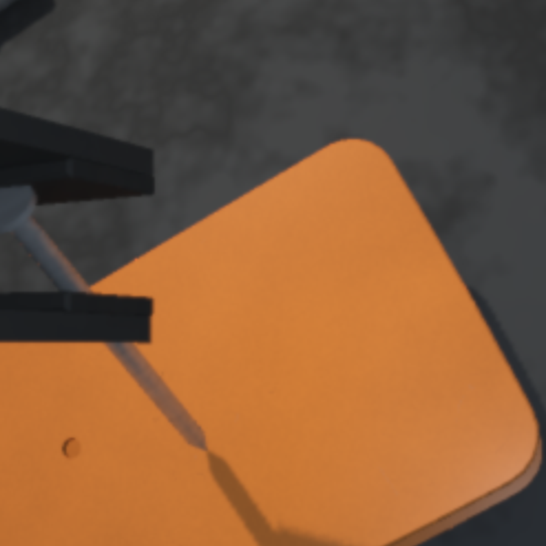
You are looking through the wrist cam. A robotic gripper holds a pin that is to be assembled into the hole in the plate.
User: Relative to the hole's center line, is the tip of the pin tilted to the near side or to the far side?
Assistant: near side

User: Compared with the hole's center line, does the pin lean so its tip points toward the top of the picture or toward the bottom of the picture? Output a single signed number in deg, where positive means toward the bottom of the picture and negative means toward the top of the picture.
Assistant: 19

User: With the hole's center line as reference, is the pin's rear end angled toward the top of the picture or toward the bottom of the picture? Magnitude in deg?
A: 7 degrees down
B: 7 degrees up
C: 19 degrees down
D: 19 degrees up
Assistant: D

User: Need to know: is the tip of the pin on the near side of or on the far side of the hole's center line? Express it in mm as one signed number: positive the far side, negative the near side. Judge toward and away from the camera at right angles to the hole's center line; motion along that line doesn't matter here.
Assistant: -23.5

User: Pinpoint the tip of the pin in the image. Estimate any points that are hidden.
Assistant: (206, 450)

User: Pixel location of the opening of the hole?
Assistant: (71, 448)

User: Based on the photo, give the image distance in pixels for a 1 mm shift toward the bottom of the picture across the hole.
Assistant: 6.0

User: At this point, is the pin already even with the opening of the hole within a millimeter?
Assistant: yes

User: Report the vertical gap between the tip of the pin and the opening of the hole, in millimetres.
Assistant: 0.2

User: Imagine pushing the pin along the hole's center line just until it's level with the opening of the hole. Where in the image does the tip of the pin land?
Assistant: (206, 450)

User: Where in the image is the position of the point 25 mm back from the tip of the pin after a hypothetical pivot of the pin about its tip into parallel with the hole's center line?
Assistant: (141, 429)
